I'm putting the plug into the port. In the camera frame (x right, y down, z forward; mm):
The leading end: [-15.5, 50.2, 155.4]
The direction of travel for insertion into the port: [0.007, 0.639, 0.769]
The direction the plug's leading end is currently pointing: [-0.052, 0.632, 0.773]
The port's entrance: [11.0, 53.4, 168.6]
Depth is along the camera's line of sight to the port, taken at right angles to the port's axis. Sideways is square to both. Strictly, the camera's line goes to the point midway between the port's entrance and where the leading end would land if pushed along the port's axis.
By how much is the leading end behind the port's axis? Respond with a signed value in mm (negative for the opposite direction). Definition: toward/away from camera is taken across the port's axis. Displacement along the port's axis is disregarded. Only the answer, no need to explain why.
-5

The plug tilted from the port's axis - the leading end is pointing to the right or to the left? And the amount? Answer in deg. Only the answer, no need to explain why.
3° left

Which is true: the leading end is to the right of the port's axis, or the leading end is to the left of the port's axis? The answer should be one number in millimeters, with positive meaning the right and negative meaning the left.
-27

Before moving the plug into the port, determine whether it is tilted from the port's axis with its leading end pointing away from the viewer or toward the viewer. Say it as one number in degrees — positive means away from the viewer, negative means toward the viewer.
1
